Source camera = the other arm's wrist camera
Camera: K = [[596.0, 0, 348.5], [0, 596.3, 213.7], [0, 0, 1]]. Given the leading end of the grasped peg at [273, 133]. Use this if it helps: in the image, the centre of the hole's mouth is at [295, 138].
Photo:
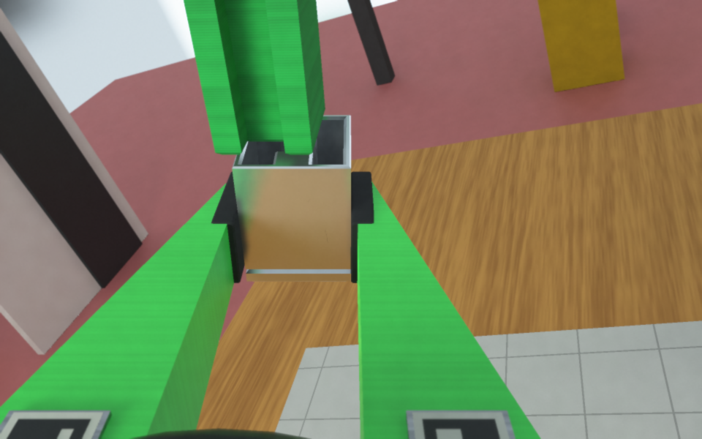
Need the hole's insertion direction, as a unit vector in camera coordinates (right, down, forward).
[0.00, 0.82, 0.58]

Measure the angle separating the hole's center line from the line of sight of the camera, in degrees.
62 deg

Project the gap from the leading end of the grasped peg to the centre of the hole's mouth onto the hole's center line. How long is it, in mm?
2.5 mm

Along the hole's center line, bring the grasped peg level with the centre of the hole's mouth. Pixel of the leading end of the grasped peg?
[274, 141]

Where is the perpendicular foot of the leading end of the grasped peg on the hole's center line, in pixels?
[295, 131]

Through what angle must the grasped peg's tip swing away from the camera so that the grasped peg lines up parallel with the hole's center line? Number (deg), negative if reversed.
0

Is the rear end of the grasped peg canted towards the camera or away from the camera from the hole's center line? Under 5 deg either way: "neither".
neither

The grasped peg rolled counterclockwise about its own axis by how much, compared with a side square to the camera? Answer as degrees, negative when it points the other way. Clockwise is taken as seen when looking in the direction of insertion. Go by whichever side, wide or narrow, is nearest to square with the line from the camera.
-15

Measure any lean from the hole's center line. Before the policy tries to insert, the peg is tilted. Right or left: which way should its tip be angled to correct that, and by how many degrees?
Left, 3 degrees

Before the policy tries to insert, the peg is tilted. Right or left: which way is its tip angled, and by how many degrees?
Right, 3 degrees

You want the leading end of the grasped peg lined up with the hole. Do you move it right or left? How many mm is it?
Right, 6.1 mm

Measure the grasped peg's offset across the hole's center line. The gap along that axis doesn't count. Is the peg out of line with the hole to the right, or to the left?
left

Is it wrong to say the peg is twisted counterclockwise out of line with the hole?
Yes

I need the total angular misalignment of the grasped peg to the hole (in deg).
3 deg
